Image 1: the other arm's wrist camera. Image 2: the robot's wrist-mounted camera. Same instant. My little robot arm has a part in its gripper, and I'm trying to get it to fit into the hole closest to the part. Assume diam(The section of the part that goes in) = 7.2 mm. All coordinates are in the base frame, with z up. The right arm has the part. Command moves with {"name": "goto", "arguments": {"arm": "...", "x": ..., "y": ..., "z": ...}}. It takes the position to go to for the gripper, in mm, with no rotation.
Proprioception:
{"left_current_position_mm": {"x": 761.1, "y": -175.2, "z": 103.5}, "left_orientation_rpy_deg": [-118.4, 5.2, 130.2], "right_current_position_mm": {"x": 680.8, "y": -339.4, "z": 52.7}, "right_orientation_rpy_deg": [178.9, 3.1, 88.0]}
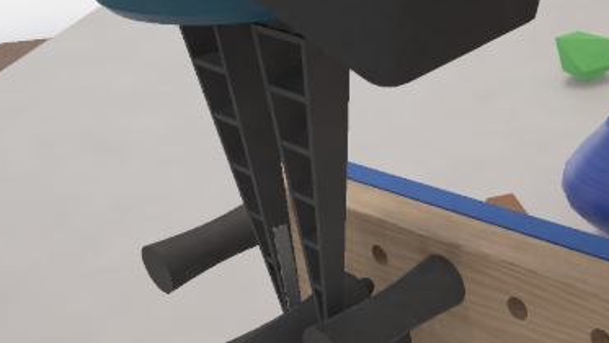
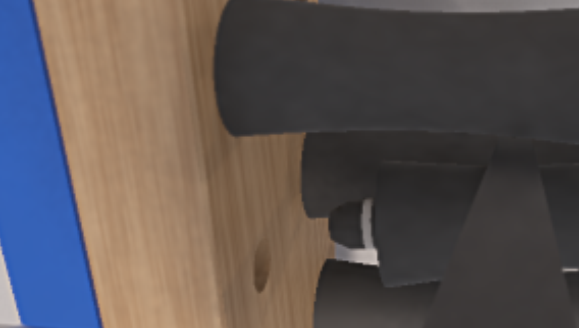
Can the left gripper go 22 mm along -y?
{"name": "goto", "arguments": {"arm": "left", "x": 761.1, "y": -197.2, "z": 103.5}}
